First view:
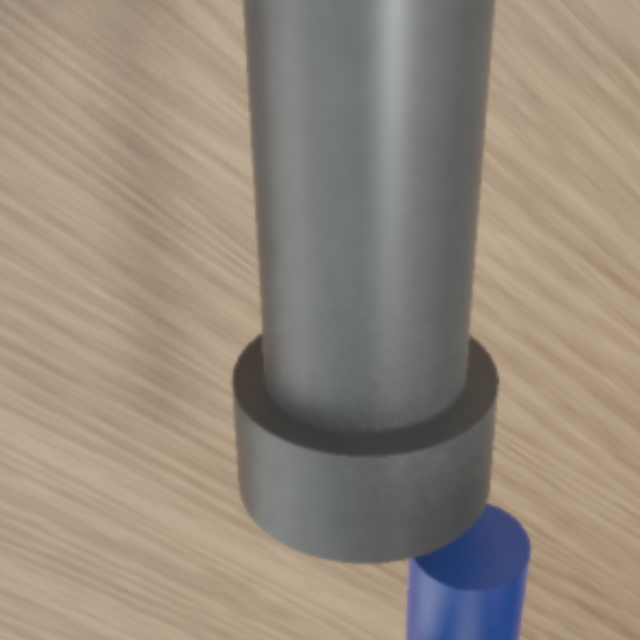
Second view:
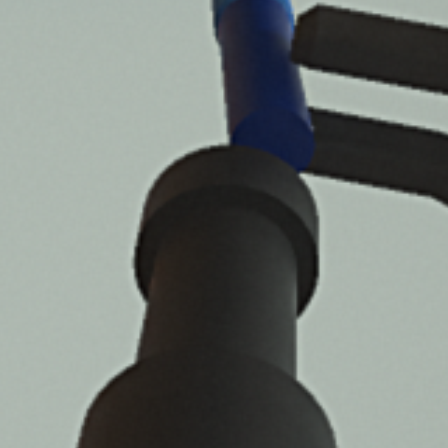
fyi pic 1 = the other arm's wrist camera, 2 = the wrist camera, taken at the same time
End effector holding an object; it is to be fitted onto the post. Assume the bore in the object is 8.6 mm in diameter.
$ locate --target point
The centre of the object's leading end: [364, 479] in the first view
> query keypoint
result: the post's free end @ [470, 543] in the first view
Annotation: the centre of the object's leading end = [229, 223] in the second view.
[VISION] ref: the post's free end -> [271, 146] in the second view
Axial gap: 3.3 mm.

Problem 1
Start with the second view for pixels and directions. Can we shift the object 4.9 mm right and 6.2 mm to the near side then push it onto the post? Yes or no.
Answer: No. Tilt the object's tail end 5° right, pivoting on its leading end. Then make that move, and guide it straight on.
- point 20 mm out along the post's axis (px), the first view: [491, 309]
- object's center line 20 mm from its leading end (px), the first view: [367, 220]
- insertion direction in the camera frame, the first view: [-0.01, 0.80, 0.60]
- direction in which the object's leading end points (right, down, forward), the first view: [-0.01, 0.85, 0.53]
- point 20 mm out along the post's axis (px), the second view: [286, 247]
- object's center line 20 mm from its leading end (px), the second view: [219, 330]
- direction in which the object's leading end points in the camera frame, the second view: [0.13, -0.49, 0.86]
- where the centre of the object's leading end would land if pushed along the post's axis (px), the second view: [228, 207]
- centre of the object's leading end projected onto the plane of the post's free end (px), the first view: [364, 512]
